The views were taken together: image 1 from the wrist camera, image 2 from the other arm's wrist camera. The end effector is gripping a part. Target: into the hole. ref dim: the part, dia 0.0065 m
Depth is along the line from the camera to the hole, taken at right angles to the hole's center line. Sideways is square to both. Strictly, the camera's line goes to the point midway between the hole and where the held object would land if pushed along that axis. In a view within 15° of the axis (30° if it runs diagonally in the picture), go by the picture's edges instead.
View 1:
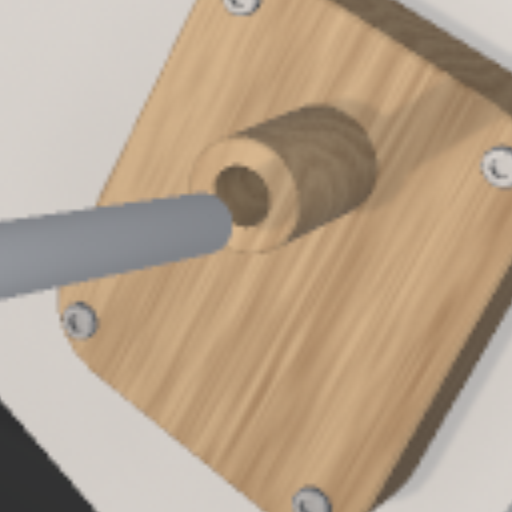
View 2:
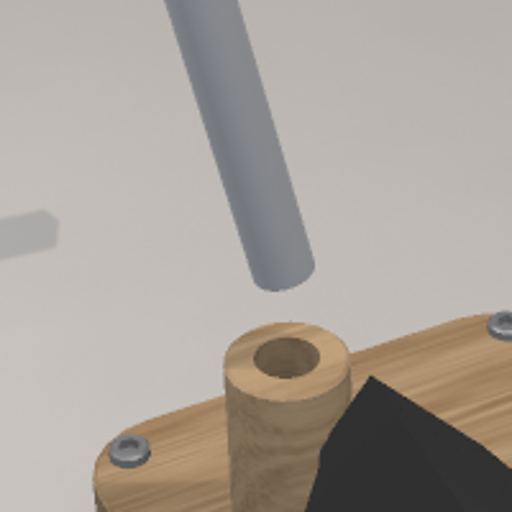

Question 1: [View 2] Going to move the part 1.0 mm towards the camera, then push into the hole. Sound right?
Not yet. Swing the part's tail end 12° right and 3° away from the camera, pivoting on its tip. Then make that move, and push it straight in.

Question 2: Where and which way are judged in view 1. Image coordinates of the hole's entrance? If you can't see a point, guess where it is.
(241, 196)

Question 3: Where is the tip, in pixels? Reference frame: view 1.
(203, 223)

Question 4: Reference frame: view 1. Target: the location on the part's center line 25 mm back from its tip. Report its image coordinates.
(116, 239)

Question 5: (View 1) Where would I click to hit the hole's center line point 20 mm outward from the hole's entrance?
(154, 234)

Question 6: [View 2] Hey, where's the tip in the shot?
(283, 270)

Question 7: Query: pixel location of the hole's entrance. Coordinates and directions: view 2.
(287, 357)

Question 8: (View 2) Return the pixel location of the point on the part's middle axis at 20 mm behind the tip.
(234, 109)

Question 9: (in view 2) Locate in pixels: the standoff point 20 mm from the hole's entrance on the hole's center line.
(281, 194)

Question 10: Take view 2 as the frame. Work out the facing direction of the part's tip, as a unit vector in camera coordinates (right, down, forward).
[0.23, 0.82, 0.52]

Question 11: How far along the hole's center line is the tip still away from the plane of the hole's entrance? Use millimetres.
10.3 mm

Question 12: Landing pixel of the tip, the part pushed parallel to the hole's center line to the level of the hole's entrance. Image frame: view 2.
(286, 351)

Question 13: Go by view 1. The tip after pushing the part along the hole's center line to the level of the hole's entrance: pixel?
(246, 203)
